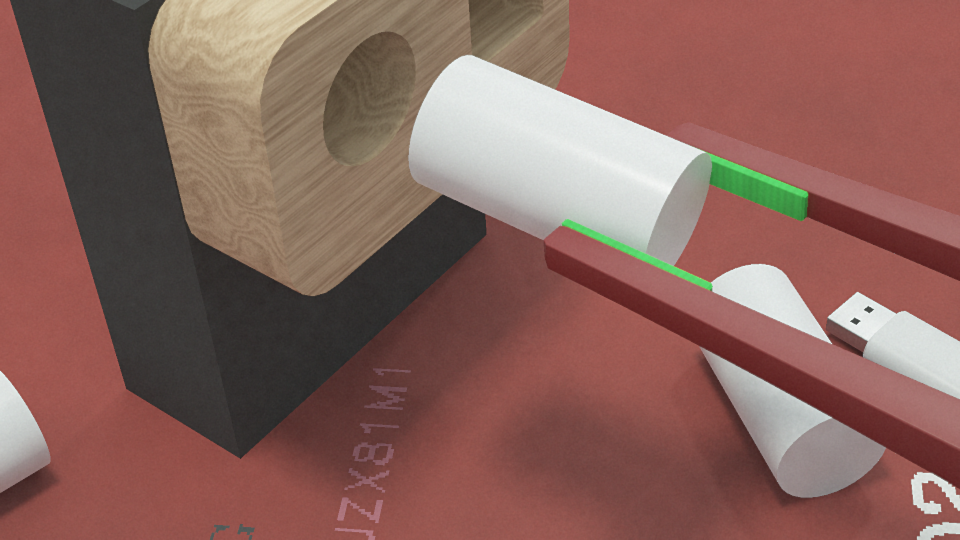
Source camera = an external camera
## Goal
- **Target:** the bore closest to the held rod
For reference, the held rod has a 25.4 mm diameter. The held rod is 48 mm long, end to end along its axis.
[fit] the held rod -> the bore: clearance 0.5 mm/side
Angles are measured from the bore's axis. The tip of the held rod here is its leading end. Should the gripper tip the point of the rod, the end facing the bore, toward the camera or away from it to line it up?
Away from it
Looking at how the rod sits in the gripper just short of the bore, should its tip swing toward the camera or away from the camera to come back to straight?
Its tip should swing 7.3° away from the camera.
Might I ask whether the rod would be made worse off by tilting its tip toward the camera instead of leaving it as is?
Yes
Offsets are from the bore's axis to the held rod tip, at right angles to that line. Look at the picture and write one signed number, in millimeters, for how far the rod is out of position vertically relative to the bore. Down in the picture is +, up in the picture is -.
-2.1 mm
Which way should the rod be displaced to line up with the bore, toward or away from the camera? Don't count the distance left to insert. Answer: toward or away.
toward
